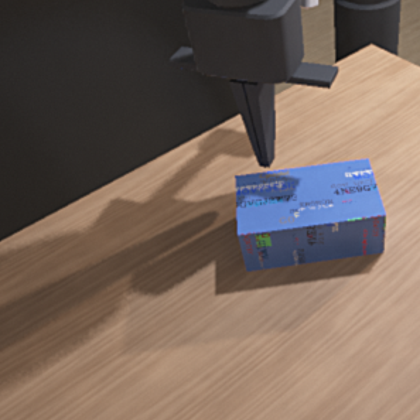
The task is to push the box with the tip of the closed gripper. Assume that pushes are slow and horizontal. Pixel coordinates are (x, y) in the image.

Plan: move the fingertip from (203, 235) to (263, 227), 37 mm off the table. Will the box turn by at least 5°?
Yes
